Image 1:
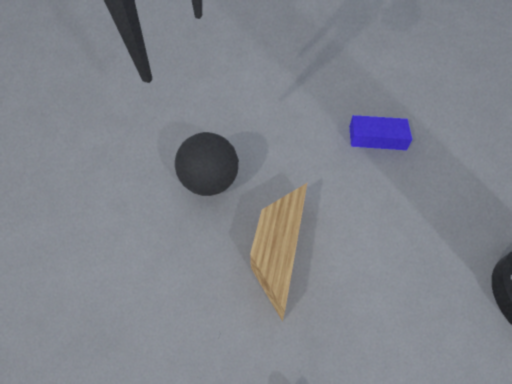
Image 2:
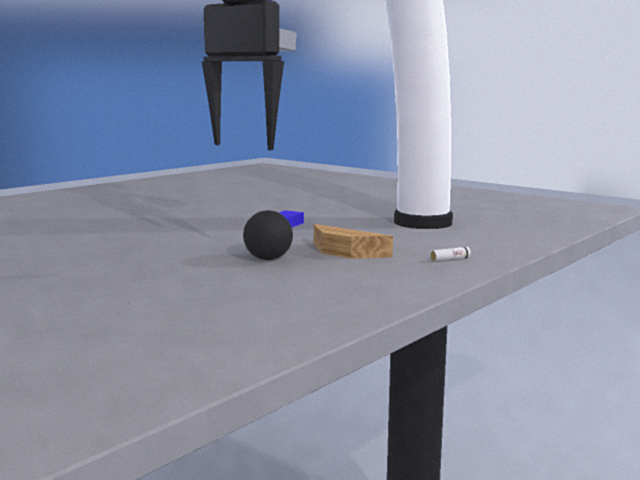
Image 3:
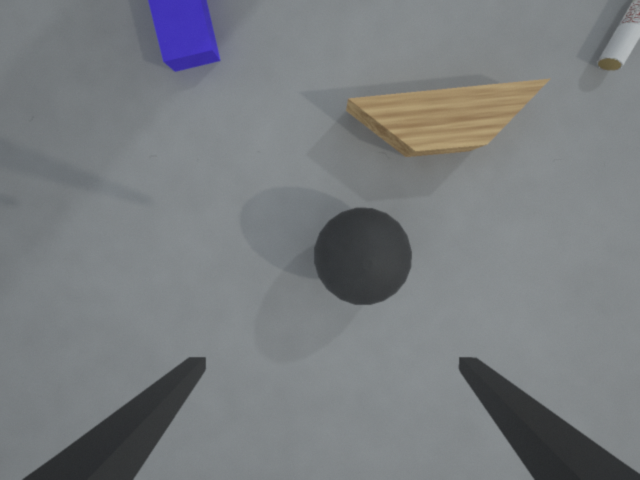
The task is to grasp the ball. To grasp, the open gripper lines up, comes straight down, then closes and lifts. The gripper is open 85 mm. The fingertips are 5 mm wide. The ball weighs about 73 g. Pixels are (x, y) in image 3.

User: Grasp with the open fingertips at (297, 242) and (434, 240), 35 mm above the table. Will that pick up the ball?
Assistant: Yes
